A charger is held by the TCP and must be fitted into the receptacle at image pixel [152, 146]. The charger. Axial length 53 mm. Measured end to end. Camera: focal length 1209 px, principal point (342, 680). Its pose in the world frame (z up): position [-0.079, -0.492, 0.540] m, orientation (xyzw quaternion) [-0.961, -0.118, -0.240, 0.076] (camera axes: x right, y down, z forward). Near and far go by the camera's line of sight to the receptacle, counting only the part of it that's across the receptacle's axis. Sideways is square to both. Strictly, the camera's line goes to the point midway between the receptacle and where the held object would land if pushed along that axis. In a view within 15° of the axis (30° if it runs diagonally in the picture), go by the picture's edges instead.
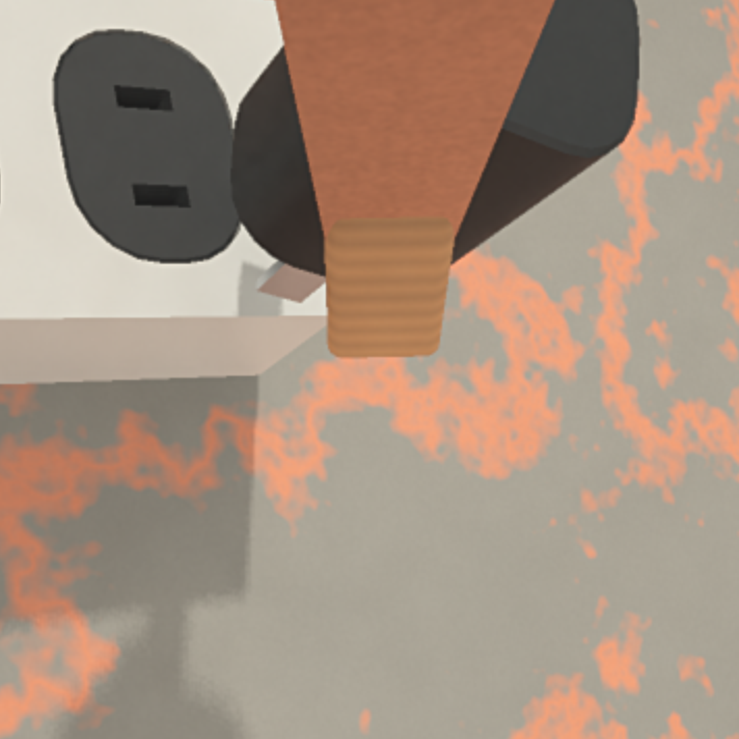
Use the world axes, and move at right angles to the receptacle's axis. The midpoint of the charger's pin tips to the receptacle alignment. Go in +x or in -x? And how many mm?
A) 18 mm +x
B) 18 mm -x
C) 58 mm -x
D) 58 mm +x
B
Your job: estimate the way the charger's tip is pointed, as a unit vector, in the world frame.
[0.01, 0.01, -1.00]
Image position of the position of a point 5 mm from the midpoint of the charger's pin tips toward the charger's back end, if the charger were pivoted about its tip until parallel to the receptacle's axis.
(298, 230)
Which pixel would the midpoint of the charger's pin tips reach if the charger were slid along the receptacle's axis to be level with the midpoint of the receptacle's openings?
(263, 262)
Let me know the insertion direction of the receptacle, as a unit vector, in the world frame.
[0.00, 0.00, -1.00]
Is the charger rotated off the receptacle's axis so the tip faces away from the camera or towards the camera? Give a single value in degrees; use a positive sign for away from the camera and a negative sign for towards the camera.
1
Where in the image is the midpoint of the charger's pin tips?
(281, 246)
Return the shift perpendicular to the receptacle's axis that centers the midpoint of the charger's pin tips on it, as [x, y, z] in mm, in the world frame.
[-17.9, 8.3, 0.0]
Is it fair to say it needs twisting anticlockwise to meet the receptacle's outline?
Yes
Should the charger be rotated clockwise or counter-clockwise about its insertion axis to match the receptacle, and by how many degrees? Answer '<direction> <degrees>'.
counter-clockwise 16
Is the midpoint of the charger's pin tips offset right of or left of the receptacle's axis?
Right
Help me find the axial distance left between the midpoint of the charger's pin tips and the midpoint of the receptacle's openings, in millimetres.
6 mm
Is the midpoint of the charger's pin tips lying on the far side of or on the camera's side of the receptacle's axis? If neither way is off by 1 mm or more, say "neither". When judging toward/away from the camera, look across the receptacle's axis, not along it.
neither
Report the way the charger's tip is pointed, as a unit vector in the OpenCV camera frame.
[-0.47, 0.09, 0.88]
